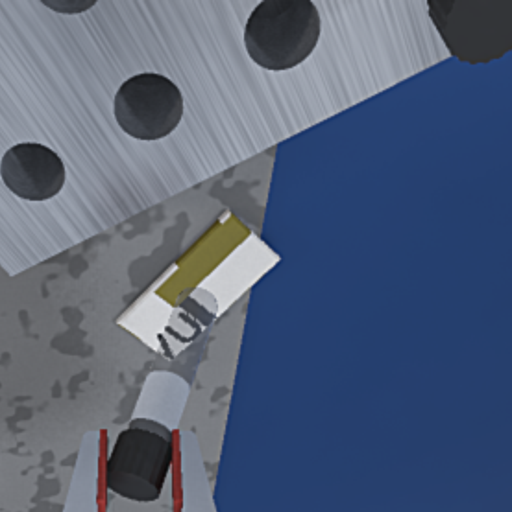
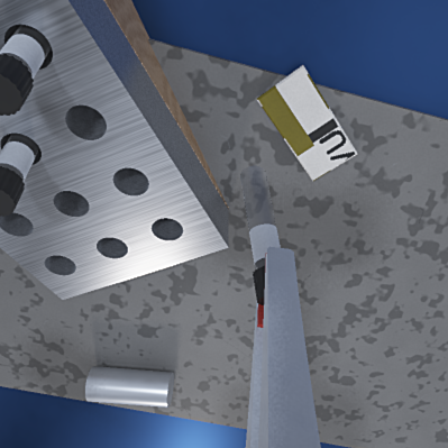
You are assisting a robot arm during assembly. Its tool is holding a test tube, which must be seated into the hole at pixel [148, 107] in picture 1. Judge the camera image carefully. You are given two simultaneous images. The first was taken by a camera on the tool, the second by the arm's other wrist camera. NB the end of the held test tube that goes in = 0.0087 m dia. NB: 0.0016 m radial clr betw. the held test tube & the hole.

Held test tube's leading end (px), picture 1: (199, 300)
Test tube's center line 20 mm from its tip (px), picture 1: (171, 376)
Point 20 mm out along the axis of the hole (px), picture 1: (149, 173)
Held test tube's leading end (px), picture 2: (252, 172)
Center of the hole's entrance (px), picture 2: (131, 182)
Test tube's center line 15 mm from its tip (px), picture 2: (259, 211)
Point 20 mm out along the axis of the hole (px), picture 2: (122, 221)
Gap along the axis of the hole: 2 mm
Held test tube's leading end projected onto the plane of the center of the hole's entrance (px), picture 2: (252, 168)
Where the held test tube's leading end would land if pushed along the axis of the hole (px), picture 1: (198, 292)

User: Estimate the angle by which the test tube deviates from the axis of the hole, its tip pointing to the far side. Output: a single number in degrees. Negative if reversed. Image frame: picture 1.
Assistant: -8

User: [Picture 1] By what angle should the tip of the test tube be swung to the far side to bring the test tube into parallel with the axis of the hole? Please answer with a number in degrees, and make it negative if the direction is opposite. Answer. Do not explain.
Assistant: 8

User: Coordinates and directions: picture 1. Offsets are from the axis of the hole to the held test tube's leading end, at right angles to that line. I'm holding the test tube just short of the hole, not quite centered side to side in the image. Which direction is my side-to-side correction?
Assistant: Leftward.

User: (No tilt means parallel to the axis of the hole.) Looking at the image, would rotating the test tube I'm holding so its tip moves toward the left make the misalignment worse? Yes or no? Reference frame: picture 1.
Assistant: No

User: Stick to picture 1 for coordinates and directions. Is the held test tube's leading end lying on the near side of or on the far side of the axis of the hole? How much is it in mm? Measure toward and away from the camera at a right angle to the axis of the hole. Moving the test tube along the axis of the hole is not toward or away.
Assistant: 41 mm to the far side

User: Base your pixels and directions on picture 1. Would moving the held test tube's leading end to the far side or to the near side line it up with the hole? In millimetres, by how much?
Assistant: 41 mm to the near side
